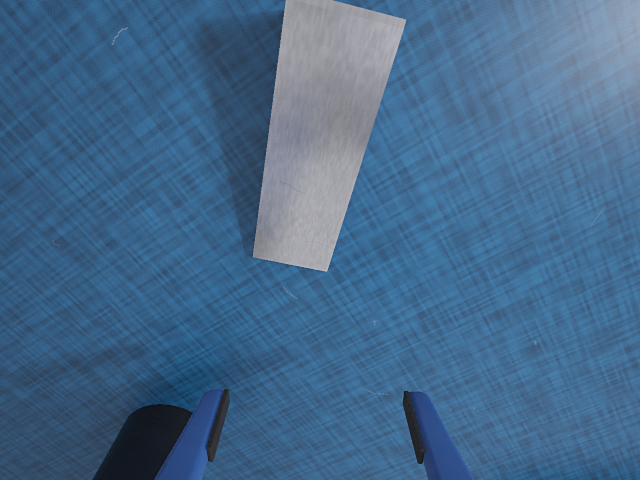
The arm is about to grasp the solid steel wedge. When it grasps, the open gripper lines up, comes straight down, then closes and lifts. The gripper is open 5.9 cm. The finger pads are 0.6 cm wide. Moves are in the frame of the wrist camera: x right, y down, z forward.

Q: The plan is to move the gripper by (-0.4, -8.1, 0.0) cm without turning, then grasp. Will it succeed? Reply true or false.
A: true

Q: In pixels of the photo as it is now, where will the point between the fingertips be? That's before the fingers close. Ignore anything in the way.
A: (303, 157)

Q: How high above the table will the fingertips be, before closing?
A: 0.6 cm
